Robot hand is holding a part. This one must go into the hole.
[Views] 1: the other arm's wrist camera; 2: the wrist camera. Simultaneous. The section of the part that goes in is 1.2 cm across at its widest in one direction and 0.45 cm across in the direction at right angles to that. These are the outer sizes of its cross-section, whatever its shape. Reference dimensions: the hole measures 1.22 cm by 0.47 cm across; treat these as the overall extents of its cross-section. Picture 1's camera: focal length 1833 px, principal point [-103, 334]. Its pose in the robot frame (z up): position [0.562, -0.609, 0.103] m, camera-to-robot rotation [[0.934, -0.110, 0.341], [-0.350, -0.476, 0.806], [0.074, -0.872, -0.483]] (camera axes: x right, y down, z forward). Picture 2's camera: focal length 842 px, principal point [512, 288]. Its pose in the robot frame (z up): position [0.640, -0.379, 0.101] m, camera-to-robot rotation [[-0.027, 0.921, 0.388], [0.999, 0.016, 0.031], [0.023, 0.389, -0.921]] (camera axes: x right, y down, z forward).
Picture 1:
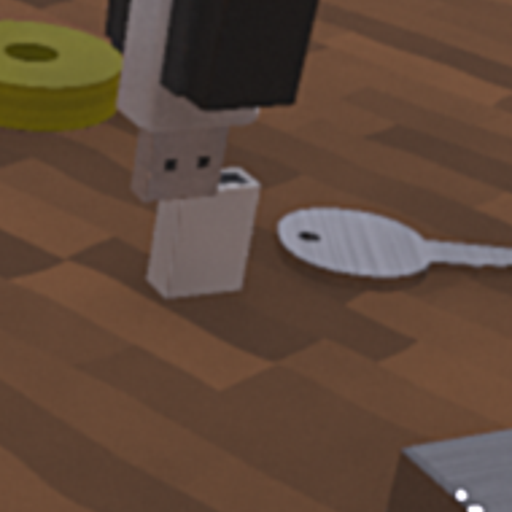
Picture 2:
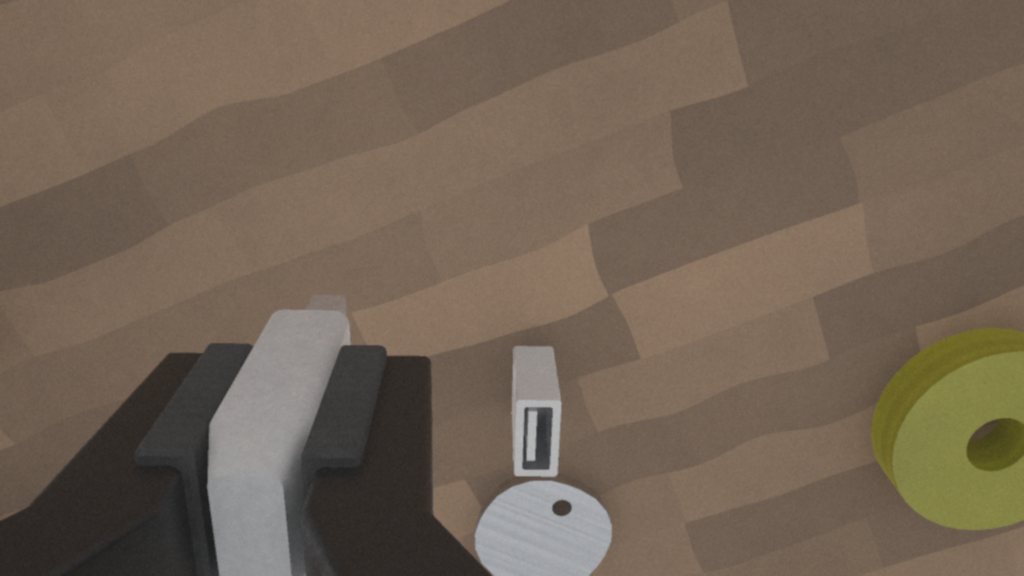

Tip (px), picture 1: [173, 193]
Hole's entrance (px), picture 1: [211, 180]
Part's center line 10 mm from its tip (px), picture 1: [184, 129]
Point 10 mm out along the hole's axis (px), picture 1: [221, 124]
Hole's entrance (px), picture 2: [537, 439]
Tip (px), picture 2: [331, 334]
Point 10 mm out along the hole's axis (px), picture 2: [540, 474]
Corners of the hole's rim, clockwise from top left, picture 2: [524, 406], [553, 407], [549, 470], [521, 469]
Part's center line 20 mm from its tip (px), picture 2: [301, 409]
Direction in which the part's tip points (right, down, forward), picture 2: [-0.02, -0.39, 0.92]
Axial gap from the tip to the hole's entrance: 13.7 mm
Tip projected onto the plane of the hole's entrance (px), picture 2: [347, 294]
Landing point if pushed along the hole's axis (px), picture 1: [160, 278]
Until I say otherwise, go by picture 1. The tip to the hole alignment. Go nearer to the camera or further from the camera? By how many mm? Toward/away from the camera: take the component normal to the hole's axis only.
39.1 mm further
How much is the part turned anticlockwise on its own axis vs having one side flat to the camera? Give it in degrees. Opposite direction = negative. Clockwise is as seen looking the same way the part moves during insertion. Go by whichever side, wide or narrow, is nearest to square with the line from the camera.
32
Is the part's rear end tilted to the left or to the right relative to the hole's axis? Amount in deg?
0°
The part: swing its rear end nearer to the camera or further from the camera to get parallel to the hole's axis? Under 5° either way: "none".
none
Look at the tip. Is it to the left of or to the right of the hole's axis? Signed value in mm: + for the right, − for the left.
-5.4
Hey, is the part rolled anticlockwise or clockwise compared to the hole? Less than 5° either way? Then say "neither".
neither
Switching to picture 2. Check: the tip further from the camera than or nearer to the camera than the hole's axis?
Nearer
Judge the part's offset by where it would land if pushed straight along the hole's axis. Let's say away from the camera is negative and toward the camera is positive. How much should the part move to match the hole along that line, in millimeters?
-22.6 mm
